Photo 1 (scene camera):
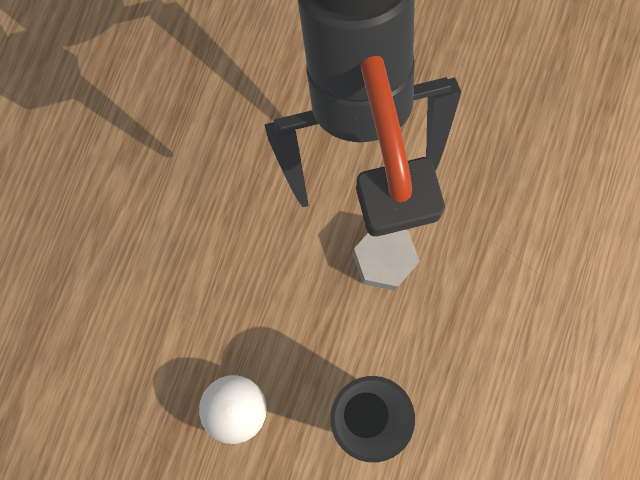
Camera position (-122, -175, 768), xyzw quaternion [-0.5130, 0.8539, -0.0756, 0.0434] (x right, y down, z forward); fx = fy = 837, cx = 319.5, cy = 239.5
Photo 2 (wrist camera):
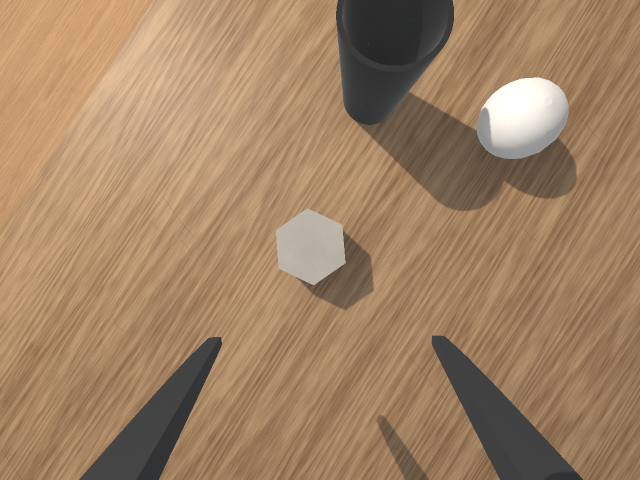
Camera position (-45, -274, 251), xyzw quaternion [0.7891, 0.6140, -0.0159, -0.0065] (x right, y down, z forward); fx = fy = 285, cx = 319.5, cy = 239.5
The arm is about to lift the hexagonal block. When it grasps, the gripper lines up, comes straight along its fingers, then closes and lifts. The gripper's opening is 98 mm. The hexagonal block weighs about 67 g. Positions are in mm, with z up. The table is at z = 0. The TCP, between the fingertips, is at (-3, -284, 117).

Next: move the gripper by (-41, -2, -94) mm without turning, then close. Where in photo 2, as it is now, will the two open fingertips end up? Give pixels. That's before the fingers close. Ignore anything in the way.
(250, 253) and (372, 251)

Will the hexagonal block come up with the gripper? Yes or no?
Yes

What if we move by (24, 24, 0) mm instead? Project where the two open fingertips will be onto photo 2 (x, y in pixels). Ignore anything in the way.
(282, 378) and (495, 377)

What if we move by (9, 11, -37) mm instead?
(266, 331) and (431, 329)
